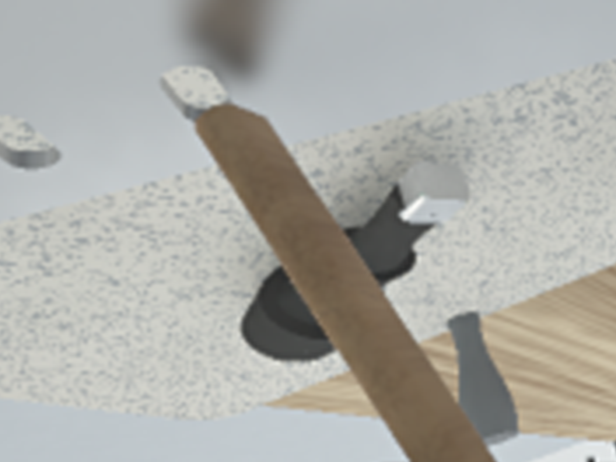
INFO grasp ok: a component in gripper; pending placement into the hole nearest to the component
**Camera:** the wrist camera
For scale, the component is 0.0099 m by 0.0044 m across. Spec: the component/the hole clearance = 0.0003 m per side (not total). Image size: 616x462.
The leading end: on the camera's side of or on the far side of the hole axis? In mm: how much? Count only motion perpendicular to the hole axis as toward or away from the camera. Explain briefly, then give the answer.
Leading end at (232, 124), hole at (198, 96)
Gap along the axis ≈ 4.2 mm
Pushed straight in, it lands at (225, 88)
Its miss has a component of 4.7 px towards the camera
Scale that way ≈ 5.76 px/mm
Offset = 4.7 / 5.76 = 0.8 mm
Answer: Camera's side, 0.8 mm
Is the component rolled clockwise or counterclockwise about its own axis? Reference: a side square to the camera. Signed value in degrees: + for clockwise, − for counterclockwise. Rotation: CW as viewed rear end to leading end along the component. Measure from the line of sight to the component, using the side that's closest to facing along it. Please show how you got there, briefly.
Across its leading end, its midline runs from (215, 138) to (249, 110)
Square to the camera, that would run from (211, 136) to (252, 112)
So it's rolled about 21° counterclockwise
Answer: -21
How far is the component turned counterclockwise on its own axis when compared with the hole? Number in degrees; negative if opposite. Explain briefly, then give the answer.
Across its leading end, its midline runs from (215, 138) to (249, 110)
Matched to the hole, that would run from (212, 136) to (252, 112)
So it's rolled about 18° counterclockwise
Answer: +18
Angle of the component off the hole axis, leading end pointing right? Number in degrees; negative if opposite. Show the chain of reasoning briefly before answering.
Leading end at (232, 124)
30 mm back along its center line: (398, 376)
If it were straight, that would be at (286, 419)
The difference has a component of 119.0 px right
At about 11.65 px/mm, that's 119.0 / 11.65 = 10.2 mm
Its rear end leans asin(10.2 / 30) = 20° that way, so its leading end points left
Answer: -20
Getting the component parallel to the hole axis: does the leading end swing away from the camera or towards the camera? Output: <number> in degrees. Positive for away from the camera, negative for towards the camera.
+2
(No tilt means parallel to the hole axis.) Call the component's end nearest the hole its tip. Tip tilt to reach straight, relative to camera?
2° away from the camera.
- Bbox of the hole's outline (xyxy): [159, 66, 234, 123]
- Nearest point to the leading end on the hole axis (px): (204, 132)
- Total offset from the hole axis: 2.8 mm
